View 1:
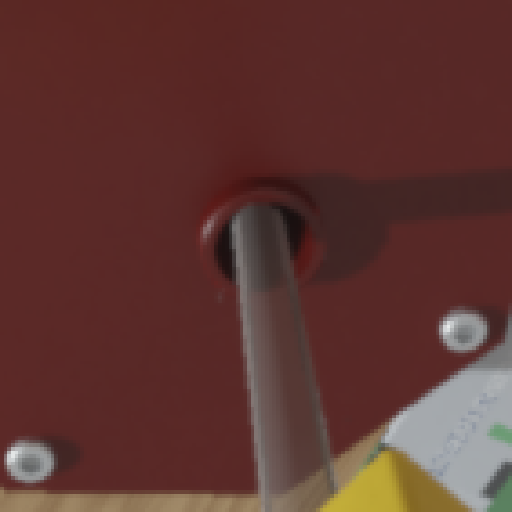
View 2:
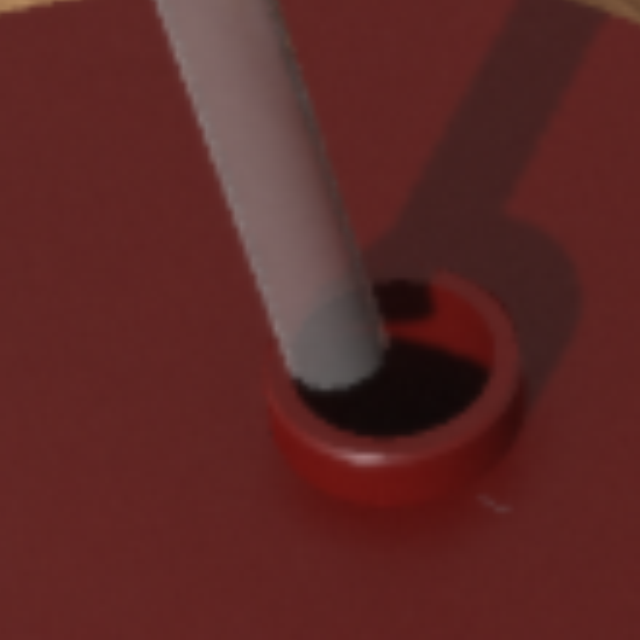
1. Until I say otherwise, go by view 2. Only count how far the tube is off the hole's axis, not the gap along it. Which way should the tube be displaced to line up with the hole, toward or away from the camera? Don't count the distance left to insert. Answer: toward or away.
toward

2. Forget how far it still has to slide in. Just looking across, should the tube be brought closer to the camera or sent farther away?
closer

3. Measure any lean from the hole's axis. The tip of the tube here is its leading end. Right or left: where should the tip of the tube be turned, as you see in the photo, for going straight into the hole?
left

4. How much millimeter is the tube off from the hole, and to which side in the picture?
3.7 mm to the left
